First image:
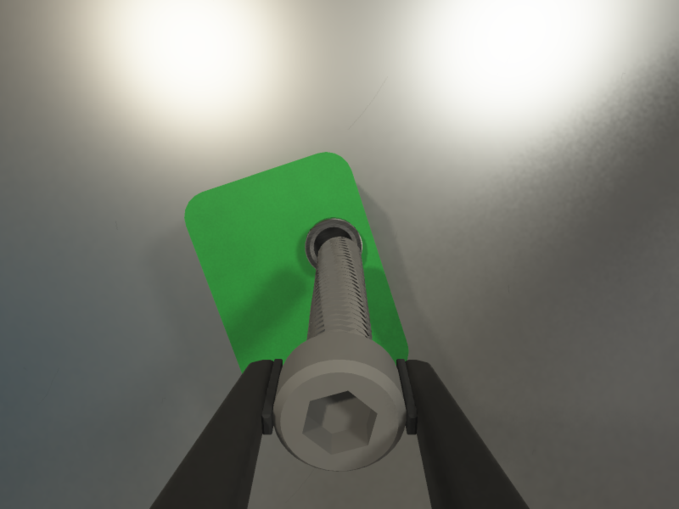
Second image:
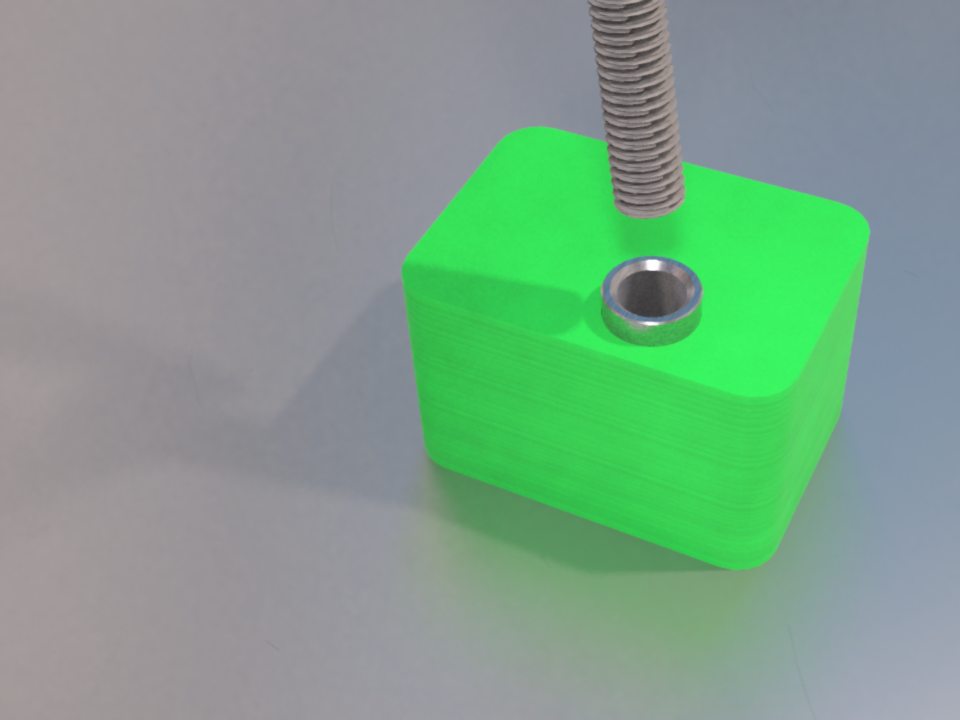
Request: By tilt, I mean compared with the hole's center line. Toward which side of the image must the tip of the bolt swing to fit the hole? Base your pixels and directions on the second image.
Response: Left
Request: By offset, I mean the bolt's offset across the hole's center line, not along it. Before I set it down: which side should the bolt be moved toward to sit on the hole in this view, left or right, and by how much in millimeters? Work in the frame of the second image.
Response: Right, 0.9 millimeters
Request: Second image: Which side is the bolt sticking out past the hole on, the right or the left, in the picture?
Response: left
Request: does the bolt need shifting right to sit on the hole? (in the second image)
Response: yes
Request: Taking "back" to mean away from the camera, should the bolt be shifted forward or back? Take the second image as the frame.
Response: back
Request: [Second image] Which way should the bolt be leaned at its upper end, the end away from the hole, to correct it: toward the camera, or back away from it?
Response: Toward the camera
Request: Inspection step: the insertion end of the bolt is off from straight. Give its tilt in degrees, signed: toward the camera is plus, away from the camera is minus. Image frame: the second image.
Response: 9°
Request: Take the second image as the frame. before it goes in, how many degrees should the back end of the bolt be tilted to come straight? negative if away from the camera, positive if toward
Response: +9°
